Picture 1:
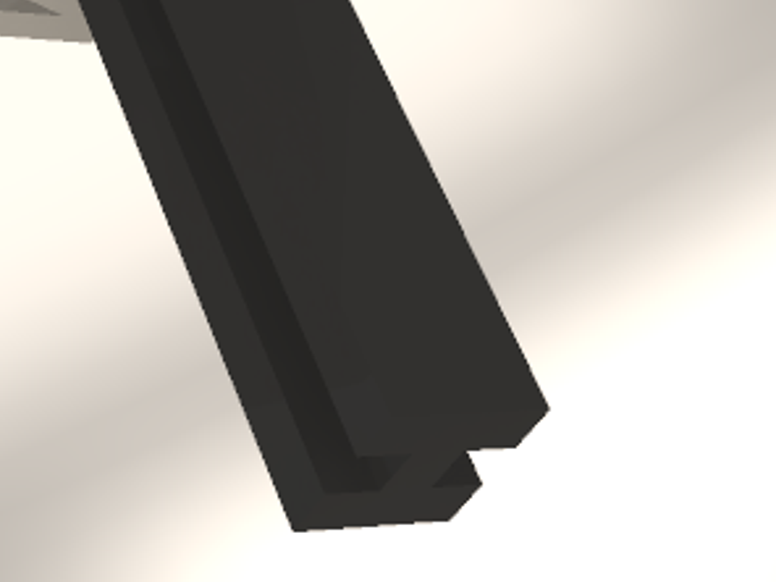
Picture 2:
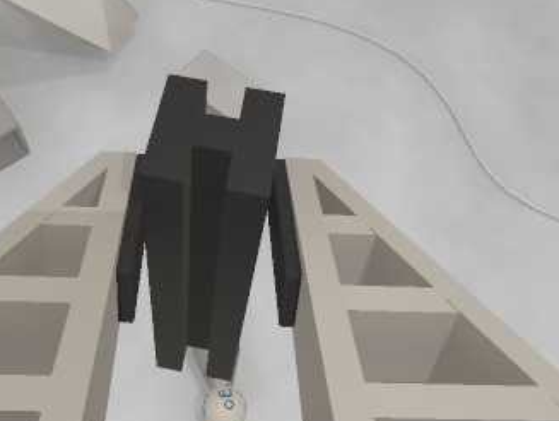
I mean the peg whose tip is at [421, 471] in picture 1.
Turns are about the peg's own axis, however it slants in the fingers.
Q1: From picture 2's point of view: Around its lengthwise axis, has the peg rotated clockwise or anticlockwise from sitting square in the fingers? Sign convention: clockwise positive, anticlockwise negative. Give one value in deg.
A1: 9
